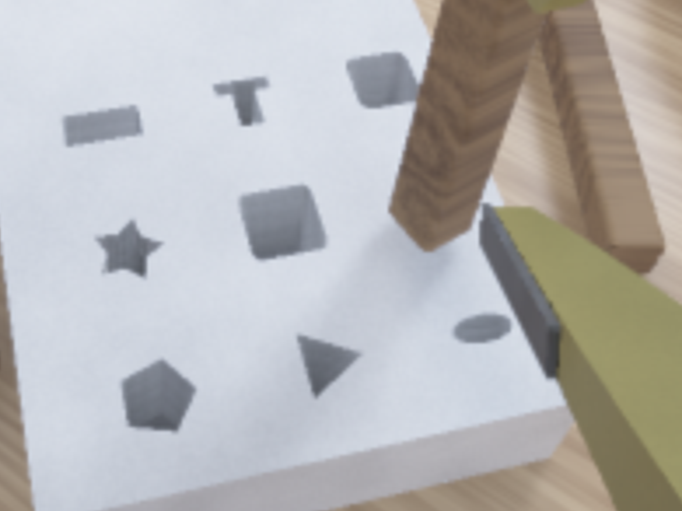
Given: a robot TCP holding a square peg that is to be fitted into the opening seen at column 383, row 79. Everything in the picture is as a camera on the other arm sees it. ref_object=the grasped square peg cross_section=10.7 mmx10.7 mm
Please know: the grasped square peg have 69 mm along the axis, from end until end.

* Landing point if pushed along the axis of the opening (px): (425, 230)
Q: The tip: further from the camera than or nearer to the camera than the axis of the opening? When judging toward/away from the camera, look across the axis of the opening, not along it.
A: Nearer
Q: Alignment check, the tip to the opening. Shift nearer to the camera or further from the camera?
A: Further
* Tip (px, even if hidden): (429, 218)
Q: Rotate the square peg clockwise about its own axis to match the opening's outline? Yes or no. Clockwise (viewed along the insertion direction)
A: Yes
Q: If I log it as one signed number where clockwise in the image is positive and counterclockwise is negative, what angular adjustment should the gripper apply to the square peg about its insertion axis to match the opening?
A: 19°
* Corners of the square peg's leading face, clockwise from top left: (386, 209), (433, 185), (472, 227), (425, 253)
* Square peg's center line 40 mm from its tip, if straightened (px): (480, 64)
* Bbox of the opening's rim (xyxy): [342, 49, 425, 111]
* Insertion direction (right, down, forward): [-0.05, 0.64, 0.77]
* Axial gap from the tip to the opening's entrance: 3.7 mm
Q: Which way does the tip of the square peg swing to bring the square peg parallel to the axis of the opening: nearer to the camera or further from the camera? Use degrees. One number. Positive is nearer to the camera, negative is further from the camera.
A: -5
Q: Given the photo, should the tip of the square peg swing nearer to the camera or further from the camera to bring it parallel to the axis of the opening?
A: Further
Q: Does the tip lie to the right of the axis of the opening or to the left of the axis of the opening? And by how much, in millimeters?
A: Right, 13.9 mm
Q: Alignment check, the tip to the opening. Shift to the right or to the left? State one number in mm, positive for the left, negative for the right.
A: +13.9
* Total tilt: 5°
